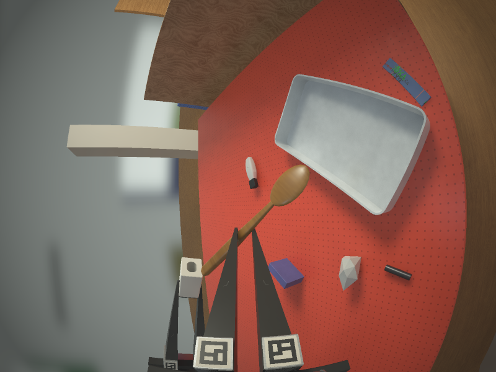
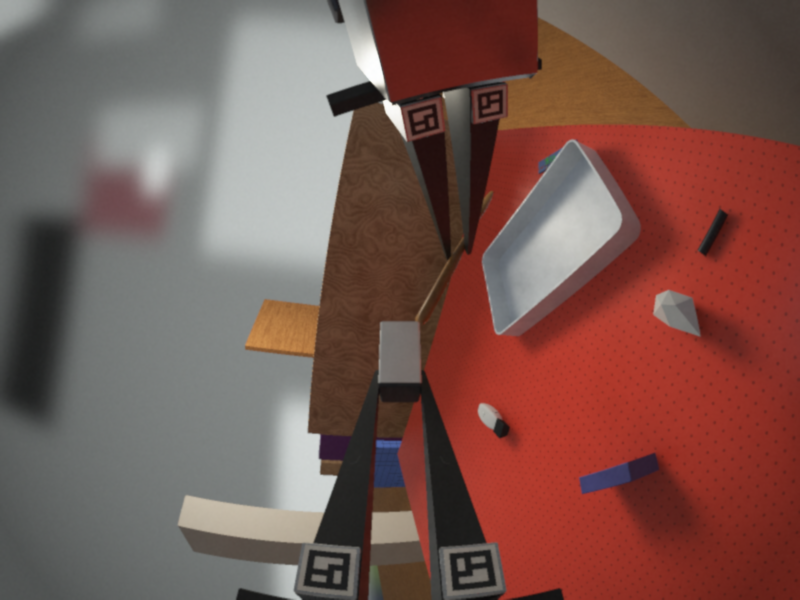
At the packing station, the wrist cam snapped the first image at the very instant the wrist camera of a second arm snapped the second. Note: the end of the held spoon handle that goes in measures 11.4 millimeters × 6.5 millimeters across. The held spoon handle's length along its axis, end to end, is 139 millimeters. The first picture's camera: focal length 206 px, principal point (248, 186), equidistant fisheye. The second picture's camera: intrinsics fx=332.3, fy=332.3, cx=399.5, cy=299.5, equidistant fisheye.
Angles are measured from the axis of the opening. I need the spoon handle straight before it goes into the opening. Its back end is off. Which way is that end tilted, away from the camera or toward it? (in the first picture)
Away from the camera.
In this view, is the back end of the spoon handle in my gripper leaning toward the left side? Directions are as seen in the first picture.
No
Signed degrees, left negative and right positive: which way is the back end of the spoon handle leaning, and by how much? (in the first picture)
+26°
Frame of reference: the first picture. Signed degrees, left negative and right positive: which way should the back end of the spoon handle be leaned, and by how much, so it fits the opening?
-26°
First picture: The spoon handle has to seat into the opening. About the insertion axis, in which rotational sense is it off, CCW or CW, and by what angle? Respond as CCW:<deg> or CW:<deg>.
CCW:19
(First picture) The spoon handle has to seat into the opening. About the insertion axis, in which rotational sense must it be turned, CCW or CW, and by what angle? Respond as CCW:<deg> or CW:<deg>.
CW:19
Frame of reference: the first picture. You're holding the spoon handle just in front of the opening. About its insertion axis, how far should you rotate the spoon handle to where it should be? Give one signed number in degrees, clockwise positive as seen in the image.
+19°
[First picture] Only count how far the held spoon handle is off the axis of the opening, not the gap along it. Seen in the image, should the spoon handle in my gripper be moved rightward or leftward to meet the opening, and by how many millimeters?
Leftward, 12 mm
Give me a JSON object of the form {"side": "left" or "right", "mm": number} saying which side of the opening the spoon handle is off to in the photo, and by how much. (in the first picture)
{"side": "right", "mm": 12}
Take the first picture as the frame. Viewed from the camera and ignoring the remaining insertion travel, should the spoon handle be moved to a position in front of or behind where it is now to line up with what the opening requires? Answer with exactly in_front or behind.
behind
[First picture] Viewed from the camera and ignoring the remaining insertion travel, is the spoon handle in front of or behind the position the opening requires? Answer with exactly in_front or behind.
in_front
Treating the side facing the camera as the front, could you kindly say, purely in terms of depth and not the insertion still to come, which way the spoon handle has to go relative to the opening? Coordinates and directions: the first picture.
Toward the back
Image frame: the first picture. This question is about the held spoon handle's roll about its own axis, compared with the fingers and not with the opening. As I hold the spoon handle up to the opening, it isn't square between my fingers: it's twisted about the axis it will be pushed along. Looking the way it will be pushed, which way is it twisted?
Counterclockwise
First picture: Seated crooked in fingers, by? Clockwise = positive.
-34°
